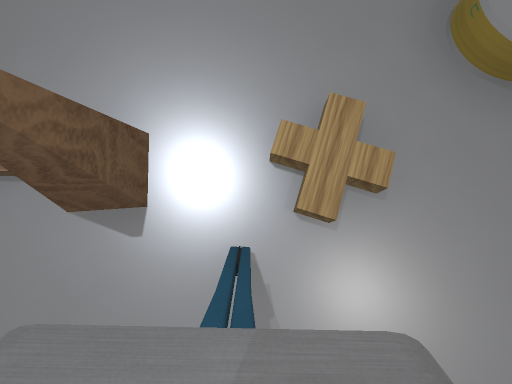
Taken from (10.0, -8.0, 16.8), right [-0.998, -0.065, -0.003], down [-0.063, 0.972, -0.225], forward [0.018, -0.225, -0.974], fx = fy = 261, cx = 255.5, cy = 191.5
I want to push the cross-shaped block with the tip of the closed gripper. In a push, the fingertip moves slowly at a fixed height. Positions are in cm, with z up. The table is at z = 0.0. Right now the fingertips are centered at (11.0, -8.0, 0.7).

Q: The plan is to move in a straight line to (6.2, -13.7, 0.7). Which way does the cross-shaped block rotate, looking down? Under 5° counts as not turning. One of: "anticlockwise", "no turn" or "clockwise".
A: anticlockwise
